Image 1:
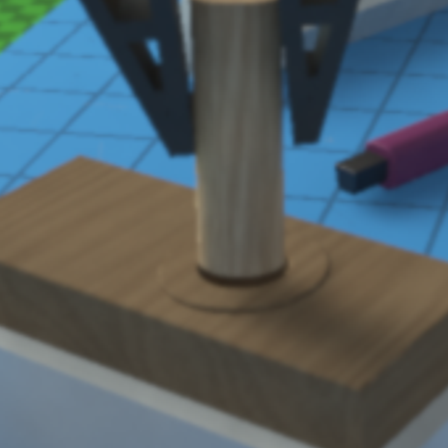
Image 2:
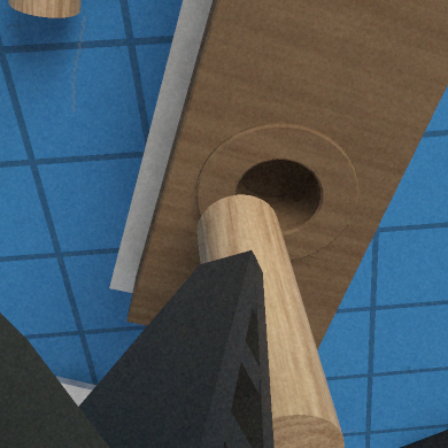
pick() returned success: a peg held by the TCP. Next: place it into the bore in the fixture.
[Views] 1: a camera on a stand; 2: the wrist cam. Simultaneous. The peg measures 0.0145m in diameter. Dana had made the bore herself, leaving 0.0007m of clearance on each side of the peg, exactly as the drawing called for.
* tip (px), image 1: (242, 259)
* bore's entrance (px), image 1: (244, 264)
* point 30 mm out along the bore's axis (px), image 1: (231, 106)
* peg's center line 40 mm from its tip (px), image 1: (236, 26)
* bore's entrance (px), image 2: (278, 198)
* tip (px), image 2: (238, 229)
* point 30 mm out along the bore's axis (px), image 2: (291, 312)
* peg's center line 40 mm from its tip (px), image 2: (276, 418)
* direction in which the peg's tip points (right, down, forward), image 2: [-0.19, -0.51, 0.84]
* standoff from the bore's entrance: 5.4 mm
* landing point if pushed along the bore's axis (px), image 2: (237, 211)
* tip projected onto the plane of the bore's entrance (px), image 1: (244, 287)
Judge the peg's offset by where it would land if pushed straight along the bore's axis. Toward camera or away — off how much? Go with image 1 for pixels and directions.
7.9 mm toward the camera.
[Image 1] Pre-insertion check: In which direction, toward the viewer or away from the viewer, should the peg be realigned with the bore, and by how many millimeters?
Away from the viewer, 7.9 mm
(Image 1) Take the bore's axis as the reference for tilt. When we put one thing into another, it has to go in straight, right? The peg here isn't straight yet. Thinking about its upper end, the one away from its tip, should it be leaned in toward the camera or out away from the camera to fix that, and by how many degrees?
In toward the camera, 6 degrees.
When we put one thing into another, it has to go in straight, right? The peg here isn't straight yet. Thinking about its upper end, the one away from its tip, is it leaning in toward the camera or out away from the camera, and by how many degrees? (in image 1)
Out away from the camera, 6 degrees.
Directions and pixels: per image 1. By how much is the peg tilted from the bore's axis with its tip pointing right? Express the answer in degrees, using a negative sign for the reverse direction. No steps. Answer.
-3
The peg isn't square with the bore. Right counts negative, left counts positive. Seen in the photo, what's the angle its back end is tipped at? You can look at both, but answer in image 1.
-3°
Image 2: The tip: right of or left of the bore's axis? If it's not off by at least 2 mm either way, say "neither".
left
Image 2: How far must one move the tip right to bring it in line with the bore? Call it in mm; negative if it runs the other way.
7.6
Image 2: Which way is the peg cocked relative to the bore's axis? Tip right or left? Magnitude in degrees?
left, 6°
